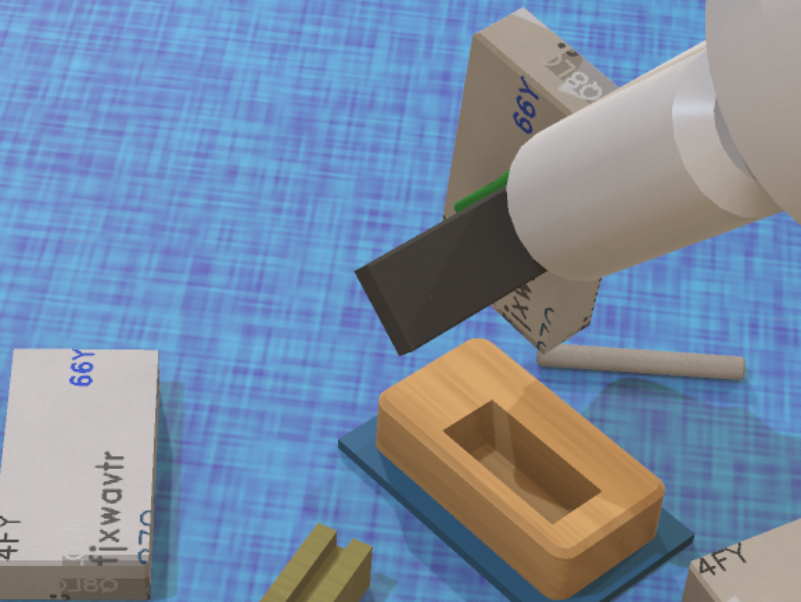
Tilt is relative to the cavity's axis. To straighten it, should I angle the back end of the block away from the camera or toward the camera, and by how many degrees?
Away from the camera, 6 degrees
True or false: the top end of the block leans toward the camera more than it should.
True
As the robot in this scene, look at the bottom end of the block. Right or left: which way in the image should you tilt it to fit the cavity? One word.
right
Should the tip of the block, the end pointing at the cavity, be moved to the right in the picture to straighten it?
Yes
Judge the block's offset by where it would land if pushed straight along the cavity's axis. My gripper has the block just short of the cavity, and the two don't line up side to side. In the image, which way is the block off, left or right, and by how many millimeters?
Left, 7 mm
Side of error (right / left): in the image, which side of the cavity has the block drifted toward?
Left
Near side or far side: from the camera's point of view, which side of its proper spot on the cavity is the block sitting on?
Far side
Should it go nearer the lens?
Yes
